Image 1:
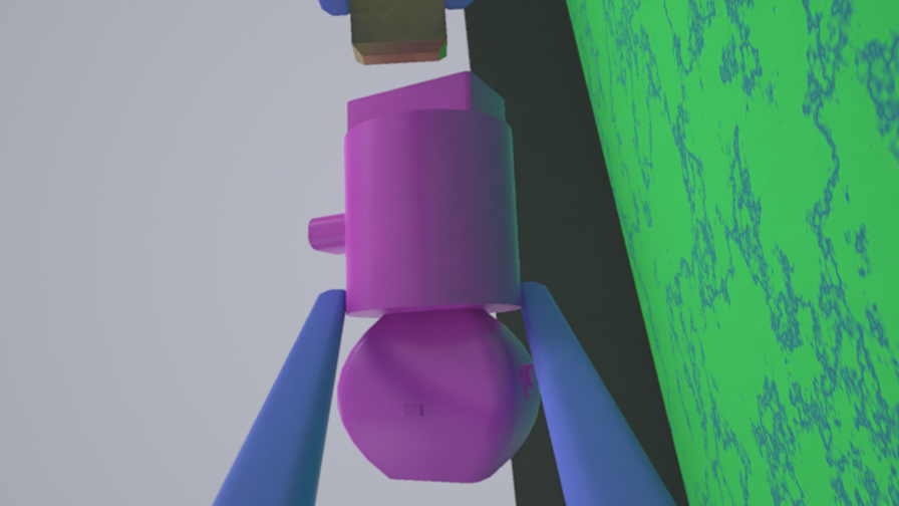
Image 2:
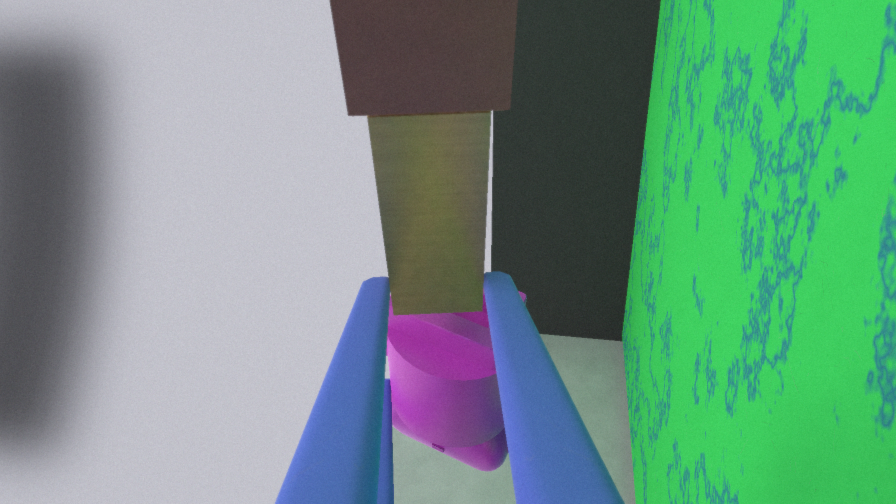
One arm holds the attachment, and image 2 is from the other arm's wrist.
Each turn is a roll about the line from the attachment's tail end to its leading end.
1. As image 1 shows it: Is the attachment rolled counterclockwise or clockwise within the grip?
Counterclockwise

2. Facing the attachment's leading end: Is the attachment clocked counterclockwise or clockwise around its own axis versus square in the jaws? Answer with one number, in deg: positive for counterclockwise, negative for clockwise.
-29

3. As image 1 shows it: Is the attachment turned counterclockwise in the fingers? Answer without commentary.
Yes

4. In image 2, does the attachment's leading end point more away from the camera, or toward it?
Toward

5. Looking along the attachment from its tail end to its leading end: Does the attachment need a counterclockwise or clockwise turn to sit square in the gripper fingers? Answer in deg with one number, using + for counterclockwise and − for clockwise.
-29
